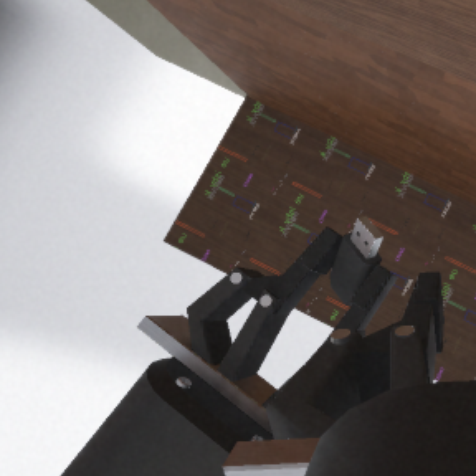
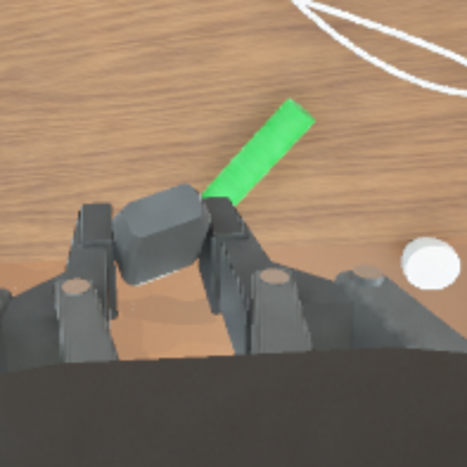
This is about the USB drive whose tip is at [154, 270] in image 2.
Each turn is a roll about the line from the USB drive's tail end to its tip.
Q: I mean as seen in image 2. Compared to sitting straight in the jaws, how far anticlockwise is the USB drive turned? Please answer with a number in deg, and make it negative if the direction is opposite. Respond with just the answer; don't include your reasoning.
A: 17.1

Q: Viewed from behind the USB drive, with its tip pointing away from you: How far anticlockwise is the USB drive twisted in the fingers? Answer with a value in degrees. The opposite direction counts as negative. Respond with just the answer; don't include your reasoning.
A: 17.1
